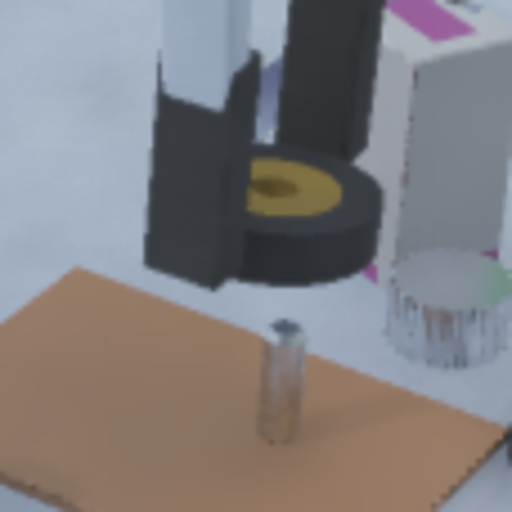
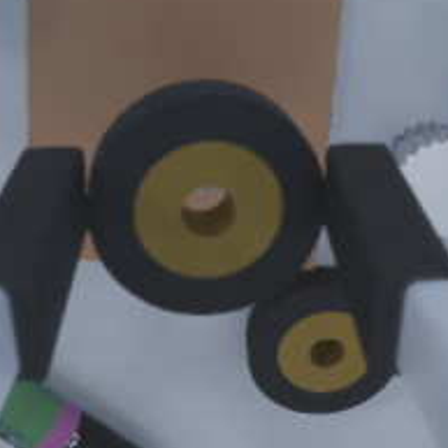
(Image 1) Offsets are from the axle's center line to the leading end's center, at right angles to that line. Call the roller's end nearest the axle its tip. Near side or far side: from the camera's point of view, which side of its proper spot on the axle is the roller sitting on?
Far side

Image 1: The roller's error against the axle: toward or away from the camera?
Away

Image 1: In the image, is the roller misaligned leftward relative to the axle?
Yes

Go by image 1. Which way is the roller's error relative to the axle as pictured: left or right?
Left

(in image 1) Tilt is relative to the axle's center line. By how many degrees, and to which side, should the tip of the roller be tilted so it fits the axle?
3° to the right

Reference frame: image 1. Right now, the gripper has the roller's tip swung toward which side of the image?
Left

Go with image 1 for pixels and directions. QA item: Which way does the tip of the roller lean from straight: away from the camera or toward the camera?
The tip leans 6° toward the camera.

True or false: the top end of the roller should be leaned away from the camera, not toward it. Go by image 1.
False
